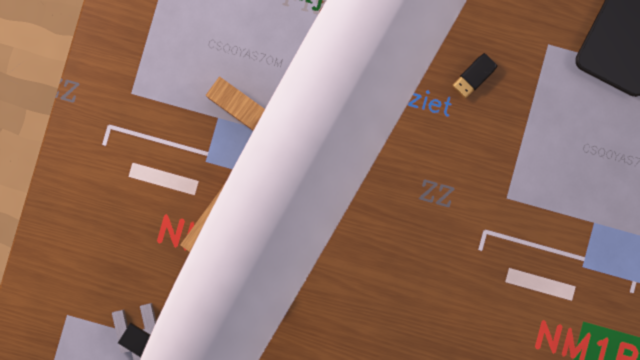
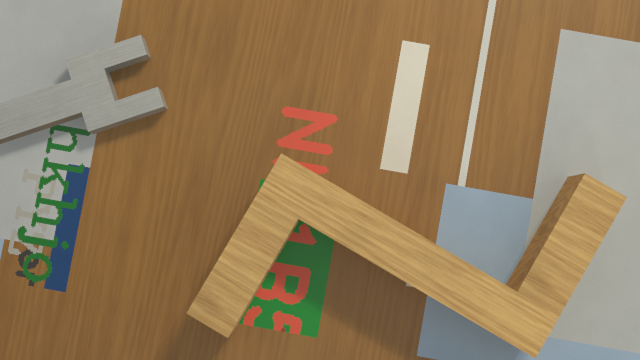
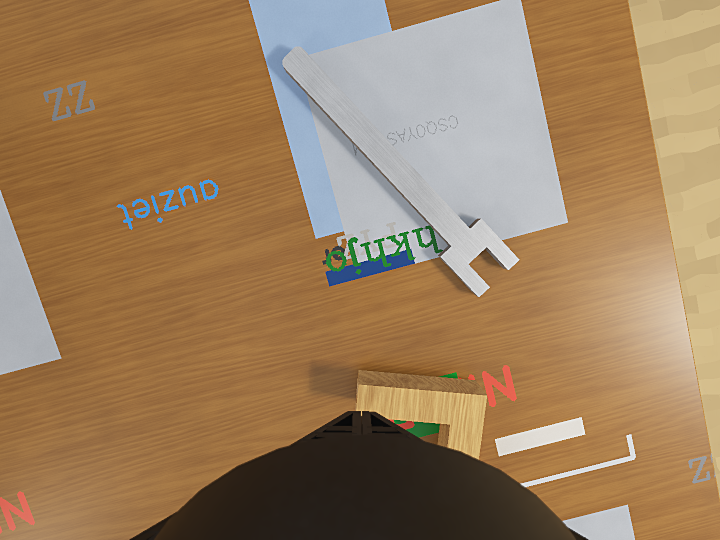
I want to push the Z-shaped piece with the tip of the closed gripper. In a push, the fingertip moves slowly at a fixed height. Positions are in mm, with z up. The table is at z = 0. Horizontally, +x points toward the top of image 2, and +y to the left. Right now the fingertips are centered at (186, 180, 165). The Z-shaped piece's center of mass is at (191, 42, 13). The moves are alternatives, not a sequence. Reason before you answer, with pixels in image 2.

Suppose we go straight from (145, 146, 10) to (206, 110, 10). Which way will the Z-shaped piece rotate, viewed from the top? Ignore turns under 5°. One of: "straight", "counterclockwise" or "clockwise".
Center of mass: (404, 254)
Path: (176, 356) to (255, 222)
Looking along the push, its line passes 66 mm left of the center of mass.
Pushing on the left turns it clockwise.
Answer: clockwise

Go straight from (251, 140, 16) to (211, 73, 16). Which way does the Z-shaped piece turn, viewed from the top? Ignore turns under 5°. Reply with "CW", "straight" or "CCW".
Center of mass: (404, 254)
Path: (187, 122) to (335, 209)
Looking along the push, its line passes 1 mm left of the center of mass.
That leaves almost no lever to turn it.
Answer: straight

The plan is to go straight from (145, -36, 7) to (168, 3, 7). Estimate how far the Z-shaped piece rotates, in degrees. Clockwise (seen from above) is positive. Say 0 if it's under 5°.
Center of mass: (404, 254)
Path: (573, 353) to (487, 303)
The line of the push goes through the center of mass.
That leaves almost no lever to turn it.
Answer: 0

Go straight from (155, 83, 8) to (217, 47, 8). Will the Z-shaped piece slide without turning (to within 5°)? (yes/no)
Center of mass: (404, 254)
Path: (312, 331) to (391, 197)
Looking along the push, its line passes 18 mm left of the center of mass.
Pushing on the left turns it clockwise.
Answer: no
